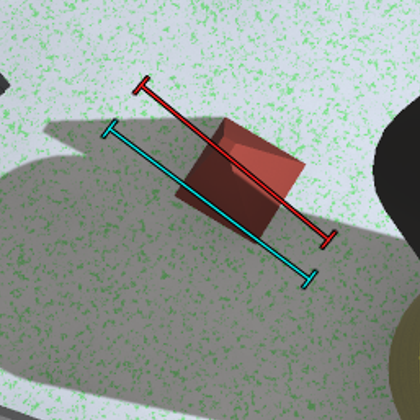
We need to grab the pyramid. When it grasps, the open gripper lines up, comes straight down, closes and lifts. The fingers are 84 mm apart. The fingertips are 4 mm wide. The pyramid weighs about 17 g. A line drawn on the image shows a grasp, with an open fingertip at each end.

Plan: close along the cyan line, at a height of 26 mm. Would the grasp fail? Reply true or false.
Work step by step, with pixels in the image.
Open fingertips: (109, 128) and (309, 279)
Way in: clear.
Between the pads: nothing. They close 6 mm to the side of it.
Answer: true
